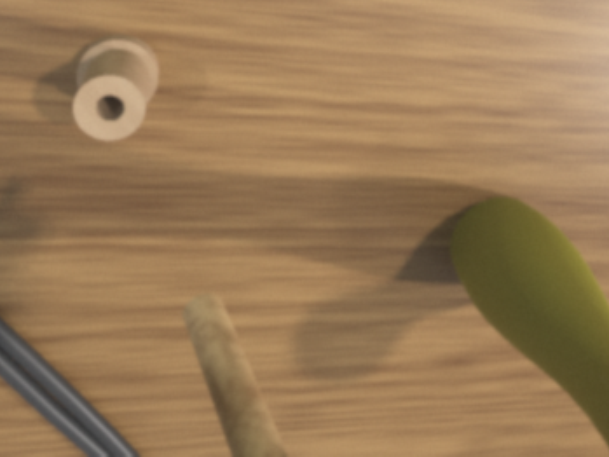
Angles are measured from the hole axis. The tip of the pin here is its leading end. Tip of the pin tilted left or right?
Left

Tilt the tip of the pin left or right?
Right

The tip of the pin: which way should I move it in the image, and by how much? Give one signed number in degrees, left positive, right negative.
-15°

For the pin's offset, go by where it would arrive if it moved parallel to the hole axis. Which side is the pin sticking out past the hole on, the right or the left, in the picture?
right

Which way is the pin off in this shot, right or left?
It's off to the right.

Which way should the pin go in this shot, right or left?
It should go left.

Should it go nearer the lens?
Yes

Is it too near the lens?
No

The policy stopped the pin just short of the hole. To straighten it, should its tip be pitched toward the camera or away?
Its tip should be pitched away from the camera.

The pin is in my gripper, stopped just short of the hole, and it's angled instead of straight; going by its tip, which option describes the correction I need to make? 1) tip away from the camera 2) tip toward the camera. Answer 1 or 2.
1

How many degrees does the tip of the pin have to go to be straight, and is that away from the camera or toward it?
8°, away from the camera
